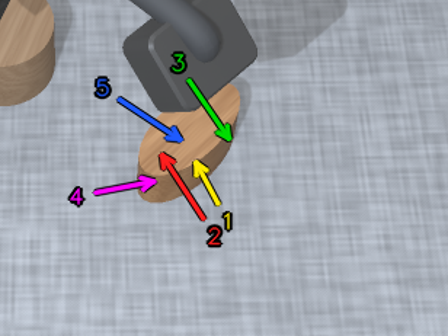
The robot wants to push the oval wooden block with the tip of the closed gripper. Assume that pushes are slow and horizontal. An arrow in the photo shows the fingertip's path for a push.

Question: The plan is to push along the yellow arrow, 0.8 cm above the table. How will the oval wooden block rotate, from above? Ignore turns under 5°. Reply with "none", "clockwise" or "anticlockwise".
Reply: none
